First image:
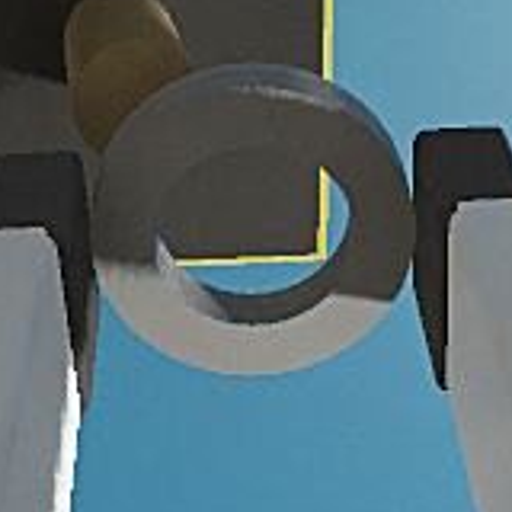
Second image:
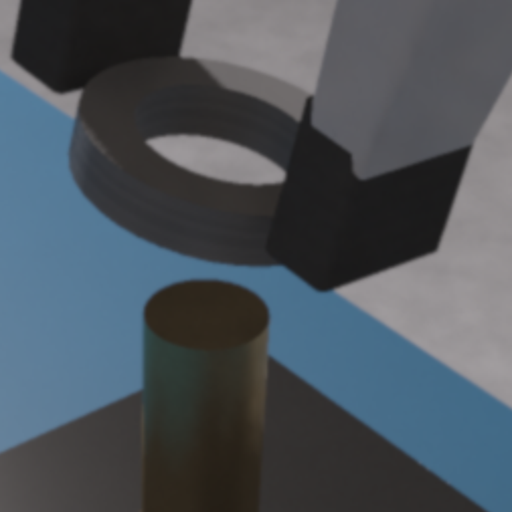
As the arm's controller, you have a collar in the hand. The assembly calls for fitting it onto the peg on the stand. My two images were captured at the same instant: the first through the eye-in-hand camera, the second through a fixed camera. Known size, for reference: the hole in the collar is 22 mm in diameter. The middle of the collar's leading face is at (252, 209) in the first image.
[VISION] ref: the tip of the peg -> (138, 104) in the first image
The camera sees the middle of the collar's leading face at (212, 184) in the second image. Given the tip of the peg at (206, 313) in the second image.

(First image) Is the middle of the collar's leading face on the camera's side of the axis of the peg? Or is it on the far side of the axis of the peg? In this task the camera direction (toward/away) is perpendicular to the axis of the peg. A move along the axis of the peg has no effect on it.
far side
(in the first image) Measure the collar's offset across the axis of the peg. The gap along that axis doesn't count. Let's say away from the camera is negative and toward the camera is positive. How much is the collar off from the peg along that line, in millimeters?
-14 mm
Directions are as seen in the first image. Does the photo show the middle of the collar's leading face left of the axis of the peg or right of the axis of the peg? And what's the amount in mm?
right, 8 mm
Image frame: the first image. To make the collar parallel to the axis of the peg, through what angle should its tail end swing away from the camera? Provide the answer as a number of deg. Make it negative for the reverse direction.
-6
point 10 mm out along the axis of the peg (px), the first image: (145, 127)
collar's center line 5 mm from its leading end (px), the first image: (253, 230)
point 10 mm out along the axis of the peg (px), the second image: (208, 241)
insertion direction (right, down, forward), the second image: [-0.03, 0.75, 0.66]
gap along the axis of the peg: 8 mm
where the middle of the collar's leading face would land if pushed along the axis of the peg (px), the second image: (210, 241)
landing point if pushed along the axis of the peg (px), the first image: (242, 187)
